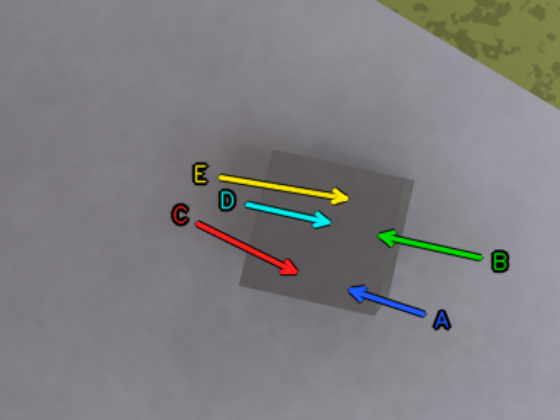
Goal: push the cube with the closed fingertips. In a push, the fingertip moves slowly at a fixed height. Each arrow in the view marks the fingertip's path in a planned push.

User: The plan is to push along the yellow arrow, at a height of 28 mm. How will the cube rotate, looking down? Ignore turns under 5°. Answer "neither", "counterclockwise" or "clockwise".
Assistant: clockwise

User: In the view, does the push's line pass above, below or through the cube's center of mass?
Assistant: Above it

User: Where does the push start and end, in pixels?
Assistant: From [220, 177] to [345, 198]
